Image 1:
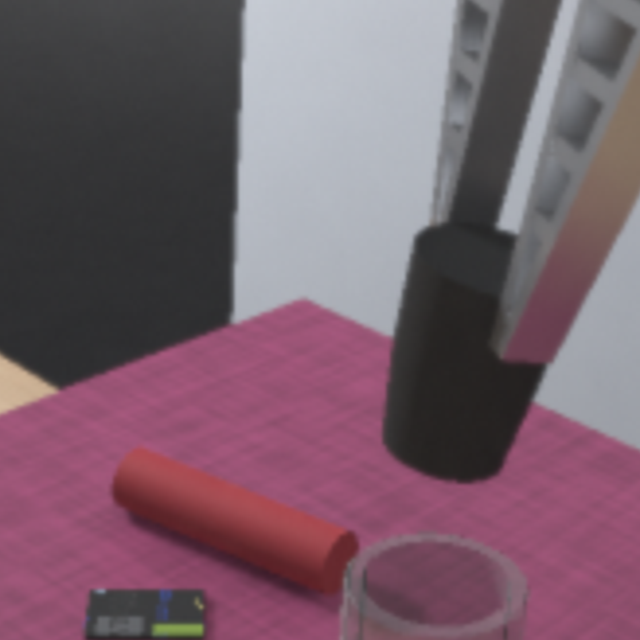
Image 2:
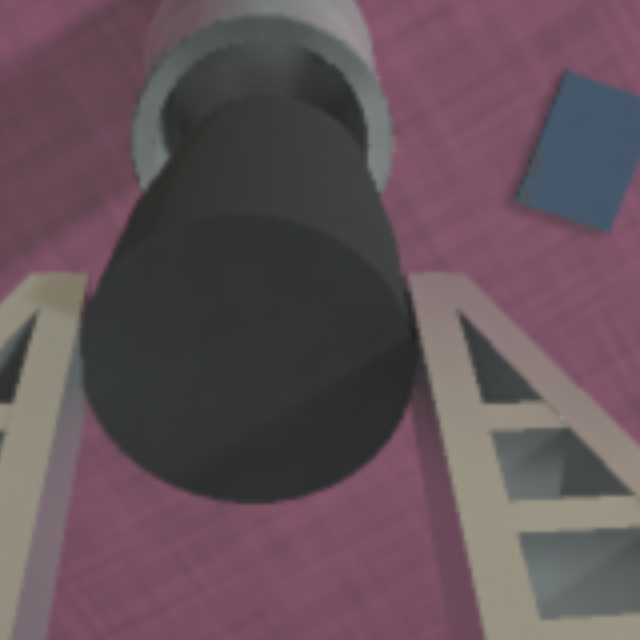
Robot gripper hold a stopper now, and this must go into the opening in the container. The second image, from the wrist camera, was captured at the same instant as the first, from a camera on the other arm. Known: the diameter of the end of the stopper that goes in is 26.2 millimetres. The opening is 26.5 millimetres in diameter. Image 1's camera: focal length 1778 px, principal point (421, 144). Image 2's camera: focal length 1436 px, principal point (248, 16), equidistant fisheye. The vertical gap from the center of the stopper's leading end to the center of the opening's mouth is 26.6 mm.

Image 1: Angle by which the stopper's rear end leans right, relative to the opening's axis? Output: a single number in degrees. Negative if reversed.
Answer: +9.7
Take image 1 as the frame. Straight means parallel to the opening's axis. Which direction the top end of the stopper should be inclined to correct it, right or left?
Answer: It should be inclined to the left.
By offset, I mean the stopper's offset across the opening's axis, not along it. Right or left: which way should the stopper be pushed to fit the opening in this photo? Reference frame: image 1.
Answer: It should be pushed to the right.
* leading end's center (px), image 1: (442, 447)
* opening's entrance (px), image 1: (436, 582)
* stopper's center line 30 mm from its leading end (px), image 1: (485, 293)
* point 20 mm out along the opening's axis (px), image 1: (445, 482)
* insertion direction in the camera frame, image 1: [-0.07, 0.94, 0.33]
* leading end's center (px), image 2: (269, 192)
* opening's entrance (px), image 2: (262, 145)
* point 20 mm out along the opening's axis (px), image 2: (263, 184)
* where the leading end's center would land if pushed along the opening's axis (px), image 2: (266, 138)
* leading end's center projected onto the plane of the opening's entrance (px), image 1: (431, 581)
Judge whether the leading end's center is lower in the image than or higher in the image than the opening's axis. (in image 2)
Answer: higher
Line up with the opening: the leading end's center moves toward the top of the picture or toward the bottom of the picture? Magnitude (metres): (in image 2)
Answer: down, 0.0008 m
